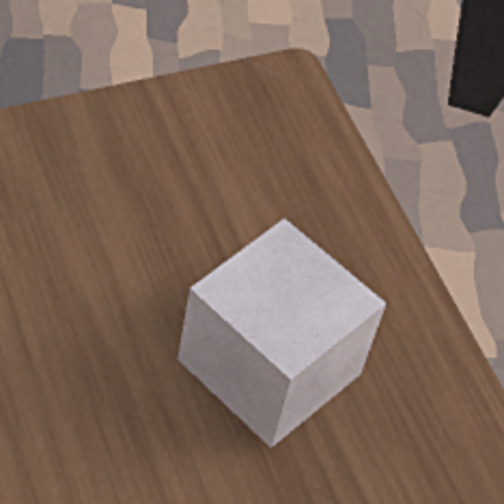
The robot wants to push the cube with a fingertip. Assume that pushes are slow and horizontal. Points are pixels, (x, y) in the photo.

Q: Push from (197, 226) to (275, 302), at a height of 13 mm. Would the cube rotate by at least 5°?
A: Yes
